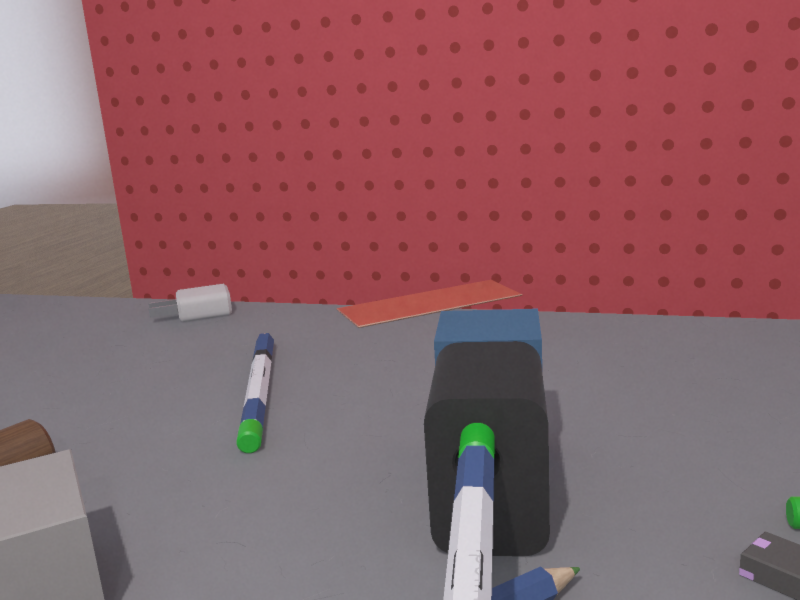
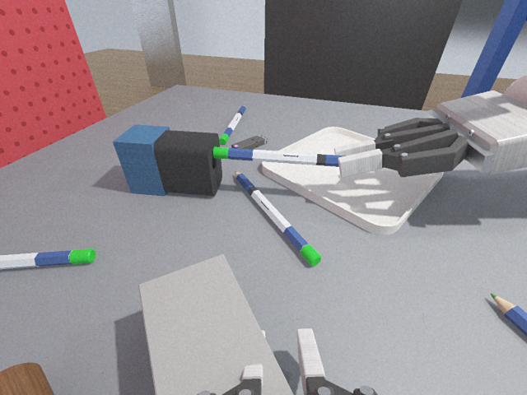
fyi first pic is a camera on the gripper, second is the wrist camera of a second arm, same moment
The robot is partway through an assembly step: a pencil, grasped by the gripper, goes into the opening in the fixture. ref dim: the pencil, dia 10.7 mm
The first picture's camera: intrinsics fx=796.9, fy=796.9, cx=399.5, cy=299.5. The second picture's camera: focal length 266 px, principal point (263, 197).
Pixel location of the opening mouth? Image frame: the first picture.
(477, 463)
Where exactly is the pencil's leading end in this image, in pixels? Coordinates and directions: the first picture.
(477, 436)
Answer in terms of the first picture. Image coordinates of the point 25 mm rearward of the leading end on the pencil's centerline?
(475, 476)
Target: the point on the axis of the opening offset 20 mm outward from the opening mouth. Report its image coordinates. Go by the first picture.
(475, 496)
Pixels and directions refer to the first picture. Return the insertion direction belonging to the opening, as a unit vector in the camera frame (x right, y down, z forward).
[0.12, -0.30, 0.95]
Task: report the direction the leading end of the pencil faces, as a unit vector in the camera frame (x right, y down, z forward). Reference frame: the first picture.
[0.12, -0.30, 0.95]
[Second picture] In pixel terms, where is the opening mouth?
(214, 161)
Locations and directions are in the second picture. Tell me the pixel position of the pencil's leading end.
(213, 152)
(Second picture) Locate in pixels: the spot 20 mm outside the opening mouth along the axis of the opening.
(234, 162)
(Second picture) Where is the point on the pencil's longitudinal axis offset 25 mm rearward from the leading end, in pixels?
(239, 154)
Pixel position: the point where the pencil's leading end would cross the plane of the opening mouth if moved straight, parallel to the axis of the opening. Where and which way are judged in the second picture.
(213, 152)
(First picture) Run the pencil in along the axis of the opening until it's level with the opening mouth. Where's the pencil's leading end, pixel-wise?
(477, 436)
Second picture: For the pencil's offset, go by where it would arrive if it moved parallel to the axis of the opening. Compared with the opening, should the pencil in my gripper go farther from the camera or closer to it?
It should go farther from the camera.
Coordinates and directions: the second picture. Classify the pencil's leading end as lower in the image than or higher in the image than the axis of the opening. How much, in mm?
8.5 mm higher
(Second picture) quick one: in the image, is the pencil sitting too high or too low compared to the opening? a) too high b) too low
a
